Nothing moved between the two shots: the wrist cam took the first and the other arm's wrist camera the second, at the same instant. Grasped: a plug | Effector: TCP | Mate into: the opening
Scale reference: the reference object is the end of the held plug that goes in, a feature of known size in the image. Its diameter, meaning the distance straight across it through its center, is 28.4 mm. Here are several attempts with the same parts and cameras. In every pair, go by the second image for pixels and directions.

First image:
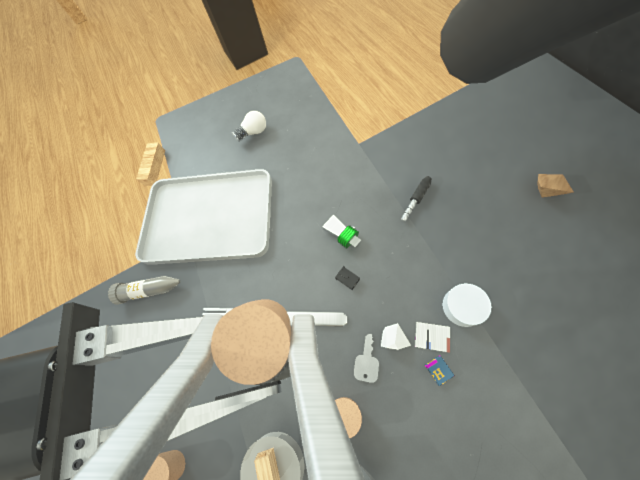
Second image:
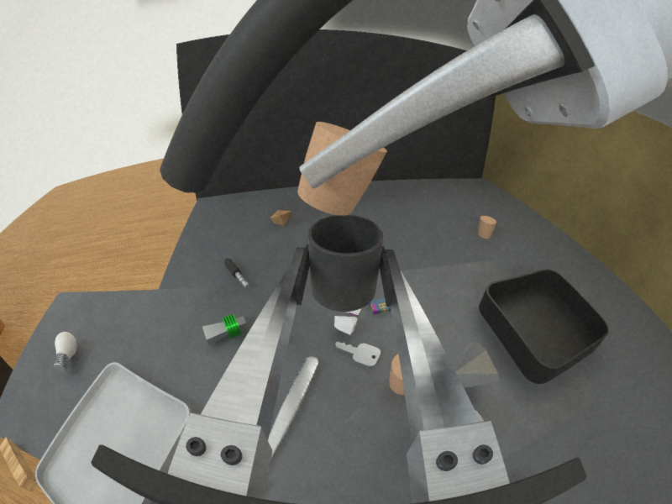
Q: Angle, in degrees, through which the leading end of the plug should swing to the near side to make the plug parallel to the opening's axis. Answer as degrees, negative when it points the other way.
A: -4
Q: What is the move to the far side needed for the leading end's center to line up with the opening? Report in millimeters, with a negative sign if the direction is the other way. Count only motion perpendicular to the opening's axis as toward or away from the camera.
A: -8.6
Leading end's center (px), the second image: [325, 199]
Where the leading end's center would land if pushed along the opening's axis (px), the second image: [325, 221]

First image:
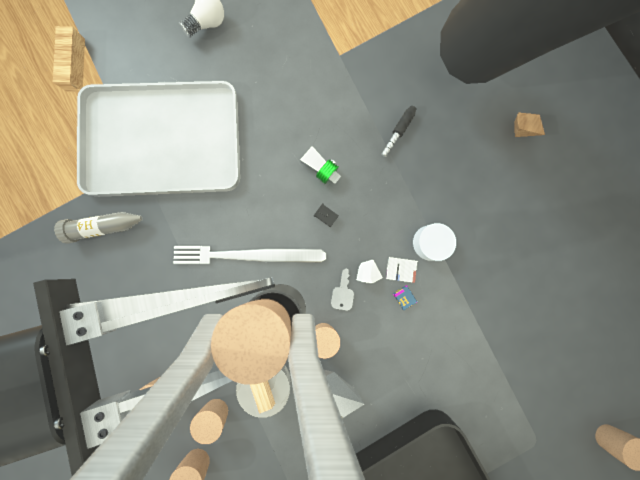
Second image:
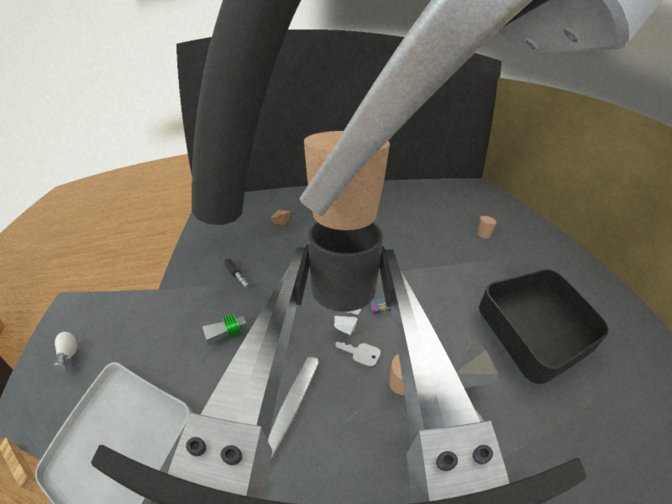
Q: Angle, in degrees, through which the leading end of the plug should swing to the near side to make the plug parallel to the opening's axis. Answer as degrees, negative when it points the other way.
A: 0
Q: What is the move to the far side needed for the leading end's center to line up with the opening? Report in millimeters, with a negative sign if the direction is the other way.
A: 2.0
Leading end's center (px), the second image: [344, 213]
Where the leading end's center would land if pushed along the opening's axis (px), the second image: [343, 234]

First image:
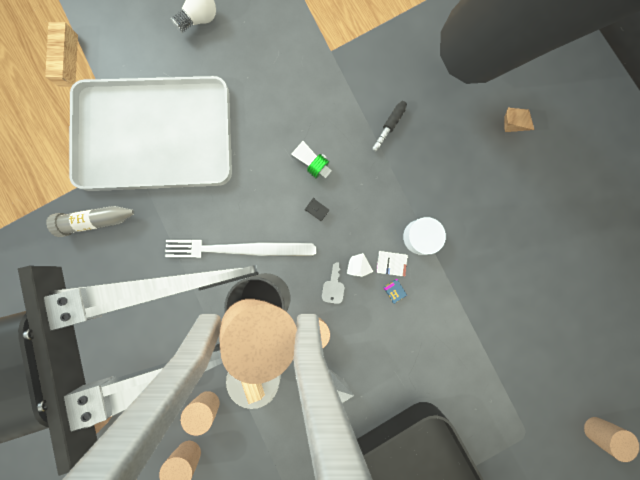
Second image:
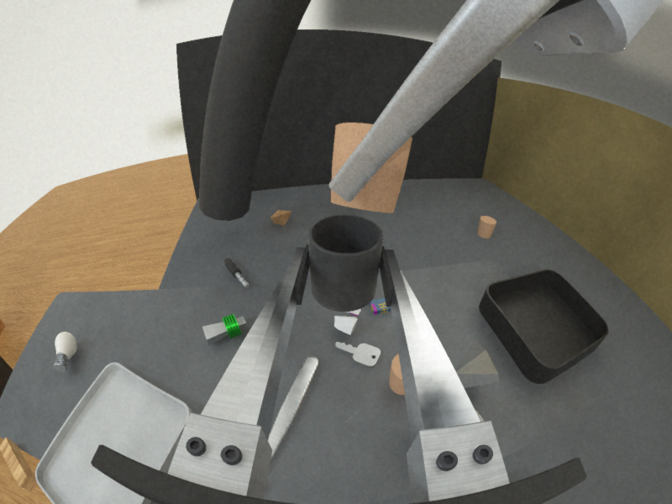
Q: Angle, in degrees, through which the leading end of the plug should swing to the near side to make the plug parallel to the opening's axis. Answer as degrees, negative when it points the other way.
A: -23
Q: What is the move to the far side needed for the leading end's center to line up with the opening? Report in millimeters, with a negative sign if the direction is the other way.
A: 1.4
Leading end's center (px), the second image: [362, 206]
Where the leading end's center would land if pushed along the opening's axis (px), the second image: [360, 235]
